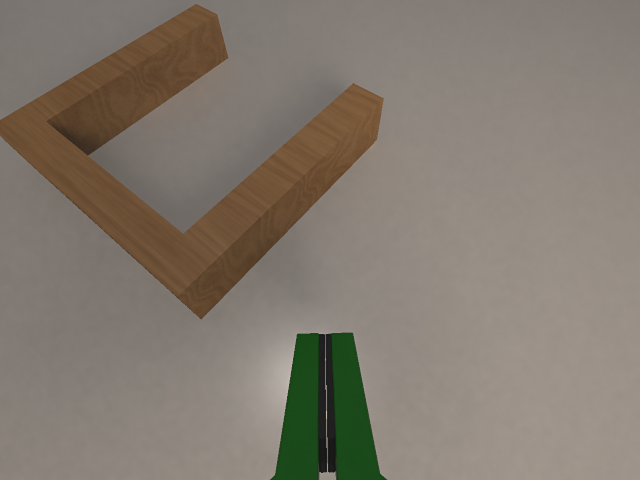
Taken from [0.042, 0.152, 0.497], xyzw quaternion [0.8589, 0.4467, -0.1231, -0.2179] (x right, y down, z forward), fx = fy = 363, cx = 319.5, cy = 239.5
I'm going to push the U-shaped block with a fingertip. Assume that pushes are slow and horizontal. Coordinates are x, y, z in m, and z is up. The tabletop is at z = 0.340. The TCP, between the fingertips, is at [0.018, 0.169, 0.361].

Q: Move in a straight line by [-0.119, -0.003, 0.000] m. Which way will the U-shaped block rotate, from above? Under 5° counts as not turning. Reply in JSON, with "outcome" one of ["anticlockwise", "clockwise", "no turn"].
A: {"outcome": "no turn"}
